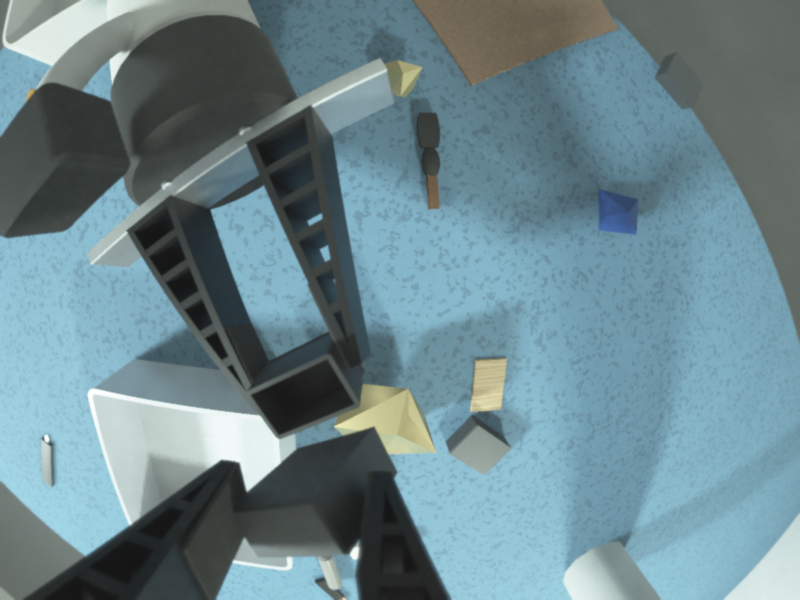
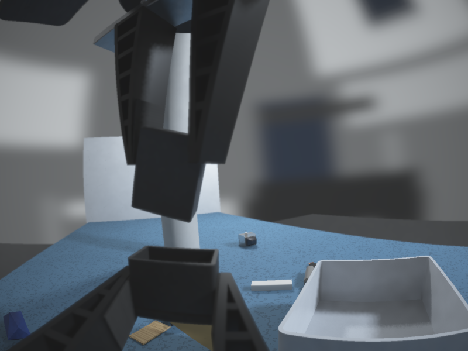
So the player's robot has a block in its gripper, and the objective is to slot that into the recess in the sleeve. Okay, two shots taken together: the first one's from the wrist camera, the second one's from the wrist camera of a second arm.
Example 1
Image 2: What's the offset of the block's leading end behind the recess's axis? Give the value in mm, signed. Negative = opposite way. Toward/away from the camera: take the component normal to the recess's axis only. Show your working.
Image 2: leading end at (165,210), recess at (175,254)
Image 1: leading end at (346,458), recess at (301,400)
Let g be the gap along the axis, d the offset away from image 2's camera, and s the offset to the right in image 2
s ≈ -3.4 mm
In image 2 it looks 18.4 mm out along the axis: 0.95 g + 0.3 d + 0.01 s = 18.4
In image 1 it looks 16.7 mm across the axis (right is positive): 0.93 d - 0.36 s = 16.7
Solving: g = 14.1 mm, d = 16.6 mm
So: 16.6
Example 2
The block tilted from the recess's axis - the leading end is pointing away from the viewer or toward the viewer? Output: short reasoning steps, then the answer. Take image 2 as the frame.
If it were straight, the block would be seen about 84° from end-on
It's seen about 67° from end-on
Its back end leans 84 - 67 = 17° toward the viewer, so its leading end points away from the viewer
So: away
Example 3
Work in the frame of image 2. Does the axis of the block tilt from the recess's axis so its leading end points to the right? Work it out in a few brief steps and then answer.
Leading end at (165,210)
30 mm back along its center line: (176,138)
If it were straight, that would be at (166,138)
The difference has a component of 10.1 px to the right
At about 2.44 px/mm, that's 10.1 / 2.44 = 4.1 mm
Its back end leans asin(4.1 / 30) = 8° that way, so its leading end points to the left
So: no
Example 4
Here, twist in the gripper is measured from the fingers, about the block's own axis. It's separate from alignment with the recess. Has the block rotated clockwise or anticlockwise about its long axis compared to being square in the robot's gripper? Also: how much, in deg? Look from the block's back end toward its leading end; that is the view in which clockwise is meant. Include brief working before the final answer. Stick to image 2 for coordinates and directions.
Across its leading end, its midline runs from (139,203) to (191,217)
Square in the fingers, that would run from (146,200) to (186,221)
So it's rolled about 25° anticlockwise
So: anticlockwise, 25°
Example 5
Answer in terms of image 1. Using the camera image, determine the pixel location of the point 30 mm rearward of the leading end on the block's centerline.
(287,526)
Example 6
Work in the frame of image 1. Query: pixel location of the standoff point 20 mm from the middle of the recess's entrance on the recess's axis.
(284,439)
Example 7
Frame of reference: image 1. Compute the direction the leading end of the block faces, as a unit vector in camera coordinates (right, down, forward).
[0.28, -0.12, 0.95]
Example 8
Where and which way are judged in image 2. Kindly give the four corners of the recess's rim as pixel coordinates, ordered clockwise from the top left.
(131,257), (148,246), (215,249), (210,263)
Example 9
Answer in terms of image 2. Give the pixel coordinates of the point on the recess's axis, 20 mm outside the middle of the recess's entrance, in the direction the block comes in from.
(173,198)
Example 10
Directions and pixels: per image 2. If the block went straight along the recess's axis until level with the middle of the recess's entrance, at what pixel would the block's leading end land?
(166,243)
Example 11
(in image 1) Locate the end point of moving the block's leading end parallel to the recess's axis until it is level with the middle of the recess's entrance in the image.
(350,429)
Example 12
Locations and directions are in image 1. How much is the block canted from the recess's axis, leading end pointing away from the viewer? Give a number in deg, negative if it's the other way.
1
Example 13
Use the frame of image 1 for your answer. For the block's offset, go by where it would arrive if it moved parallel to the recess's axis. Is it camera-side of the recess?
No.
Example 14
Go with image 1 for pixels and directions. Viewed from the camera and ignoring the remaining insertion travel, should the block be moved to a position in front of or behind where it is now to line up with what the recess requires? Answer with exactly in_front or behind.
in_front
